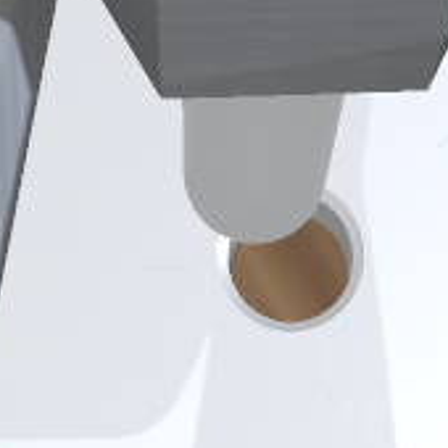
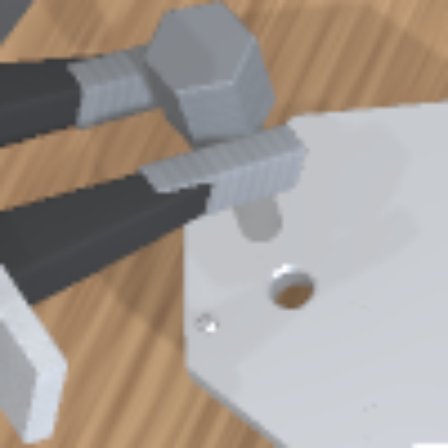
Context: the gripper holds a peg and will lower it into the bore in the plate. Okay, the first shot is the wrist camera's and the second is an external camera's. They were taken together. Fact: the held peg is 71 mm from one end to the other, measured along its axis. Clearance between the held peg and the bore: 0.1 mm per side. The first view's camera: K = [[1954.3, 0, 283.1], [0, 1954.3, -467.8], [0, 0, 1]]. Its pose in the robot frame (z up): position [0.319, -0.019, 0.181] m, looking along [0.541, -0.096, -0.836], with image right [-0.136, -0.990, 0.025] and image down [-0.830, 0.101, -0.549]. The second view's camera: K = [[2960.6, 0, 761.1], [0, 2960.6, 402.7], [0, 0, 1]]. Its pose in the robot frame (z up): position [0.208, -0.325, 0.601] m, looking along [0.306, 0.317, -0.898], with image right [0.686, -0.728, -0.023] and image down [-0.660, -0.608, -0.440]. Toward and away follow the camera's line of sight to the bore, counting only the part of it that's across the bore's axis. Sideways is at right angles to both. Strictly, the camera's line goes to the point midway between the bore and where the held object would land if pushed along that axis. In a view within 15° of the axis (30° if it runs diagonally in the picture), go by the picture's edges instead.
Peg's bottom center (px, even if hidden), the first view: [254, 171]
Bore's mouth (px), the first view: [290, 253]
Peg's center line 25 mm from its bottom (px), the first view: [267, 44]
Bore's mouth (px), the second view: [291, 287]
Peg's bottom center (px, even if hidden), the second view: [261, 224]
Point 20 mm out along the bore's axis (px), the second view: [275, 243]
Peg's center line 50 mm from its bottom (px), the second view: [218, 102]
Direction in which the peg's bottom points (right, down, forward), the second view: [0.02, 0.43, 0.90]
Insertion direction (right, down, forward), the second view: [0.02, 0.44, 0.90]
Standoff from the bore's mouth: 2.49 cm
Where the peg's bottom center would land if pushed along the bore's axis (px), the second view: [281, 280]
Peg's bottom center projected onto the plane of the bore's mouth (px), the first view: [250, 263]
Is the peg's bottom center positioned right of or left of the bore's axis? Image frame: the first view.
Left
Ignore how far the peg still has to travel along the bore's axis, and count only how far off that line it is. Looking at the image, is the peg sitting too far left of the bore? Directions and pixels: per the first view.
Yes
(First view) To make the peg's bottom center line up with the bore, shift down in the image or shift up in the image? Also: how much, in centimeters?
Up, 0.07 cm
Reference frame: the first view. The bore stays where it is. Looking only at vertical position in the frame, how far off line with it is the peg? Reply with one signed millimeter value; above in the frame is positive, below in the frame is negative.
-0.7 mm
